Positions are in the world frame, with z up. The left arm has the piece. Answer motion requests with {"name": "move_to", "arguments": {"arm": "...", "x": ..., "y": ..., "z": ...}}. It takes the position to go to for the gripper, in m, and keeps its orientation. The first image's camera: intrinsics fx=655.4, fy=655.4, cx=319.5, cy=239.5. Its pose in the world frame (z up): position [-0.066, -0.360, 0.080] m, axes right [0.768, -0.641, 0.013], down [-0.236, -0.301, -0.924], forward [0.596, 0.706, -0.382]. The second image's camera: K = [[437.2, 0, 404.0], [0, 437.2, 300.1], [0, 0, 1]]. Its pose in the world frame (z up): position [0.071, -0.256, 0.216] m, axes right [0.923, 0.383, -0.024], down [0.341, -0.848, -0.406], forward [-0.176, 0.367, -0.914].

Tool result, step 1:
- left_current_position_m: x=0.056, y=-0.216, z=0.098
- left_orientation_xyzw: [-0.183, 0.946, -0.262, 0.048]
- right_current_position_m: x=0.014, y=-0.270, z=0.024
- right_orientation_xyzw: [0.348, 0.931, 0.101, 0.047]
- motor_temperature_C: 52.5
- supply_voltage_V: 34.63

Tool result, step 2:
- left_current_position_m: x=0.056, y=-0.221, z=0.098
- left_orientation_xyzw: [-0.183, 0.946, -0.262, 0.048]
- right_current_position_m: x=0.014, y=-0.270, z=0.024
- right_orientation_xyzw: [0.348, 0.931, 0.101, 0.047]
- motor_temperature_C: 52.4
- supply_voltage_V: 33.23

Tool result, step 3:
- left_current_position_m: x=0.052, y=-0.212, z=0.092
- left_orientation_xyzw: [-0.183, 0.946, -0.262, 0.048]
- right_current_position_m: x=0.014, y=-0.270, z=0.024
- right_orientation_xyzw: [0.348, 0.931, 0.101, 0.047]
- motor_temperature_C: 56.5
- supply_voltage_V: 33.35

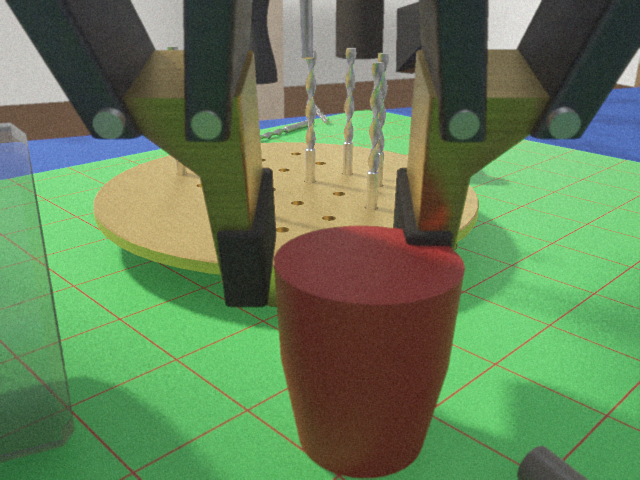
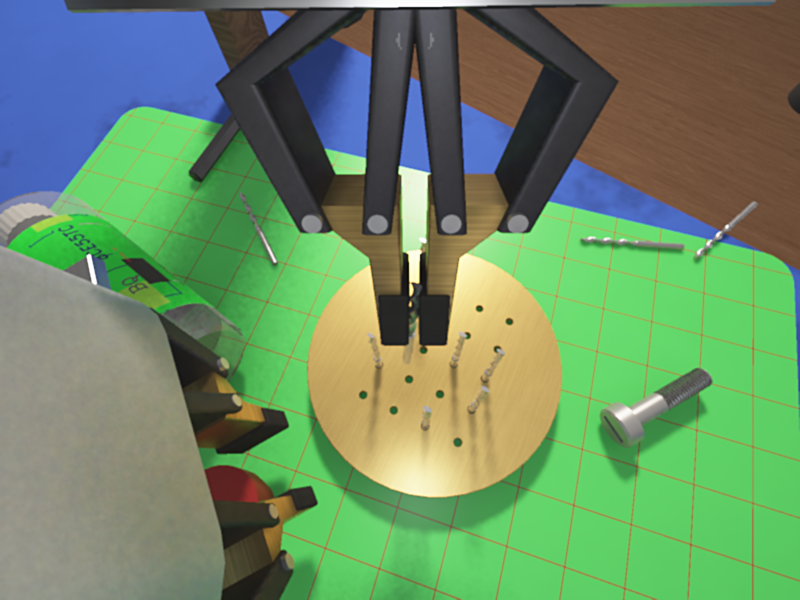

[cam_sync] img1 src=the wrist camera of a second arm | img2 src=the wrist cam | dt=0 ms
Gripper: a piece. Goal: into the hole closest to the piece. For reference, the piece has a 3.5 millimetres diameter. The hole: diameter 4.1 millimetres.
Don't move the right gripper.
{"name": "move_to", "arguments": {"arm": "right", "x": 0.014, "y": -0.270, "z": 0.024}}
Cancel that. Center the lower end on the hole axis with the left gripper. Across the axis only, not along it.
{"name": "move_to", "arguments": {"arm": "left", "x": 0.051, "y": -0.209, "z": 0.092}}
